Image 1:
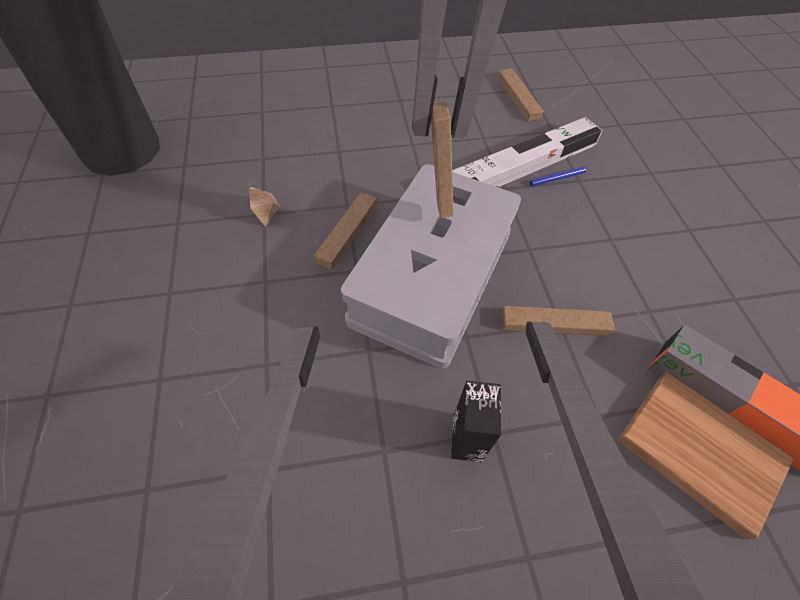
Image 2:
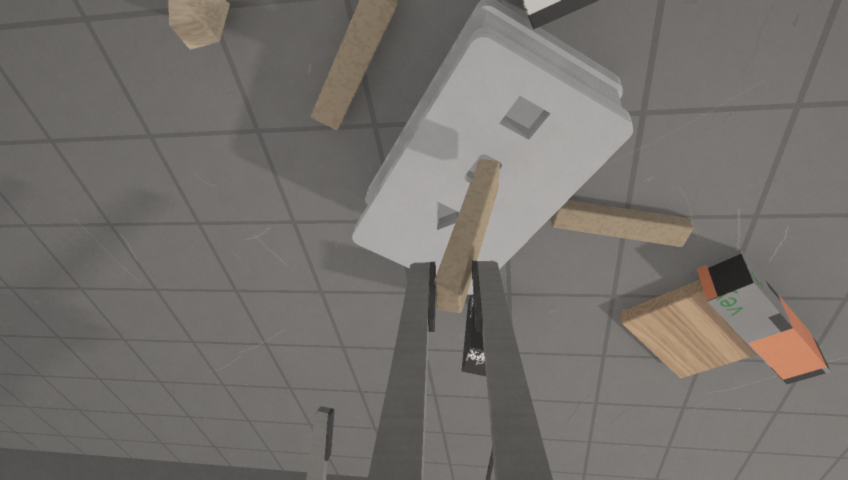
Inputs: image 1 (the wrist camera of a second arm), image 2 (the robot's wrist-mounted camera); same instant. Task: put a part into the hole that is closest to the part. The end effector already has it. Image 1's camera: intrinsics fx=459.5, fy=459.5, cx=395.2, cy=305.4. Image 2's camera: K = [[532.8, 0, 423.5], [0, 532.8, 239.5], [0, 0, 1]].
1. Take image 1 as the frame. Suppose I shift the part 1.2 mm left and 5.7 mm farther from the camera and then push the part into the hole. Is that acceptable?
No. That move goes the wrong way. Swing the part's rear end 8° right, pivoting on its tip. Roll it 32° clockwise, as seen from its rear end. Shift the part 1.2 mm left and 5.7 mm closer to the camera. Then guide it straight in.

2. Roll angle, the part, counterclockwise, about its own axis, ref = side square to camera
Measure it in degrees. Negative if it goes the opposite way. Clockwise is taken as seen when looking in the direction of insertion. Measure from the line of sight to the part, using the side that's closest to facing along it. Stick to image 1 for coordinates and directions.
7
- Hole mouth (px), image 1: (440, 226)
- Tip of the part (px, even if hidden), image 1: (445, 209)
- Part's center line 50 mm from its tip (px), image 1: (441, 134)
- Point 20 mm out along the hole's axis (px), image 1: (444, 201)
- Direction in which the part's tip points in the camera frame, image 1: [0.13, 0.54, 0.83]
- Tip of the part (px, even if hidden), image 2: (489, 173)
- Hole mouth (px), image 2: (482, 171)
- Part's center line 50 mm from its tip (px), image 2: (458, 266)
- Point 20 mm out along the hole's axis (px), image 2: (479, 204)
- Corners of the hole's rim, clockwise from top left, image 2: (482, 152), (504, 164), (483, 190), (462, 179)
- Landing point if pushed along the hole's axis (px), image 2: (489, 161)
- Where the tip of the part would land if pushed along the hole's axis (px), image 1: (443, 219)
